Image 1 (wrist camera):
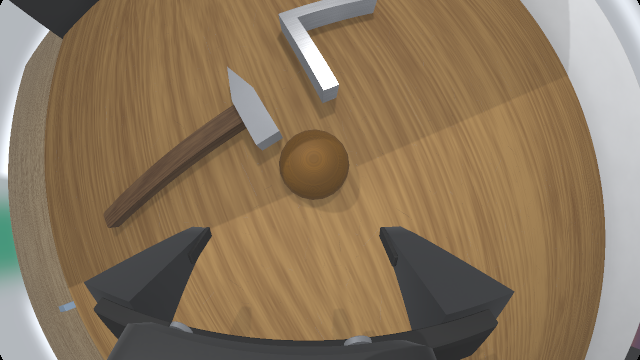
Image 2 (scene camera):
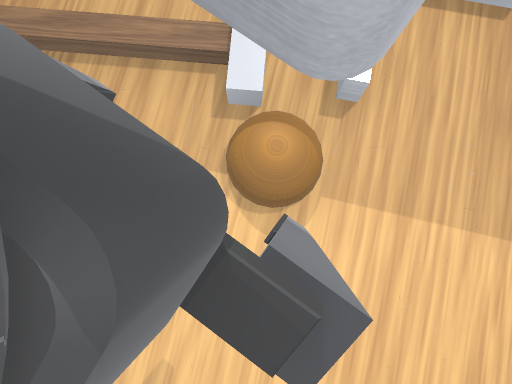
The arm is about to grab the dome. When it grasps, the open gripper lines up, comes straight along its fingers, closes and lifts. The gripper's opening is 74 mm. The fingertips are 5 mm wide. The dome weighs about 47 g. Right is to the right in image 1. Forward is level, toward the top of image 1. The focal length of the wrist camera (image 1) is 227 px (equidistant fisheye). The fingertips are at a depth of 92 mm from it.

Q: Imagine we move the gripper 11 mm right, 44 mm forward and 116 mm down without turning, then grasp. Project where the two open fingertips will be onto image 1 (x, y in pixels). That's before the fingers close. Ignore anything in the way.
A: (277, 167) and (355, 166)

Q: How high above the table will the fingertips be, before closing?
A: 5 mm

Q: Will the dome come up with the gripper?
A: Yes
